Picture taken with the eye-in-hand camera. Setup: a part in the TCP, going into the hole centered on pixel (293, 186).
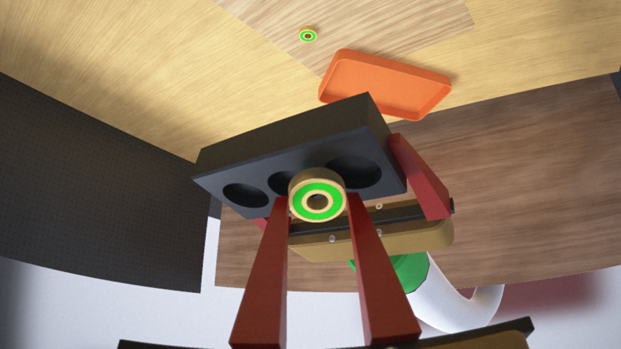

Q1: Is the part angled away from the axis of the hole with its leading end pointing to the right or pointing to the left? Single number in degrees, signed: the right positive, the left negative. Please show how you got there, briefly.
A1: Leading end at (316,190)
10 mm back along its center line: (317,205)
If it were straight, that would be at (314,209)
The difference has a component of 2.6 px to the right
At about 2.32 px/mm, that's 2.6 / 2.32 = 1.1 mm
Its tail end leans asin(1.1 / 10) = 6° that way, so its leading end points to the left
Final answer: -6

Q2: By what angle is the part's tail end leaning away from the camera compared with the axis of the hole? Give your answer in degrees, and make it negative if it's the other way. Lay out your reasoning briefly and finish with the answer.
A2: Leading end at (316,190)
10 mm back along its center line: (317,205)
If it were straight, that would be at (314,209)
The difference has a component of 3.7 px nearer to the camera
At about 1.09 px/mm, that's 3.7 / 1.09 = 3.4 mm
Its tail end leans asin(3.4 / 10) = 20° that way, so its leading end points further from the camera
Final answer: -20

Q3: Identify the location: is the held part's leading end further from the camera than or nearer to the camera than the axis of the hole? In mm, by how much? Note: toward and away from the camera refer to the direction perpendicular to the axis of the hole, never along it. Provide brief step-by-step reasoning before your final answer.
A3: Leading end at (316,190), hole at (293,186)
Gap along the axis ≈ 6.4 mm
Pushed straight in, it lands at (318,178)
Its miss has a component of 11.7 px nearer to the camera
Scale that way ≈ 1.12 px/mm
Offset = 11.7 / 1.12 = 10.4 mm
Final answer: Nearer, 10.4 mm

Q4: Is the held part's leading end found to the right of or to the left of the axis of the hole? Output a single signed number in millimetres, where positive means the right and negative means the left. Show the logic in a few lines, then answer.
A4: Leading end at (316,190), hole at (293,186)
Gap along the axis ≈ 6.4 mm
Pushed straight in, it lands at (318,178)
Its miss has a component of 23.2 px to the right
Scale that way ≈ 2.11 px/mm
Offset = 23.2 / 2.11 = 11.0 mm
Final answer: 11.0
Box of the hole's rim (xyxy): [267, 170, 320, 199]
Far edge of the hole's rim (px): (292,199)
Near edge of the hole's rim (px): (295,171)
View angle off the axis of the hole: 59°
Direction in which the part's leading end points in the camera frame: [-0.02, -0.60, 0.80]
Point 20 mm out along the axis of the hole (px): (286,223)
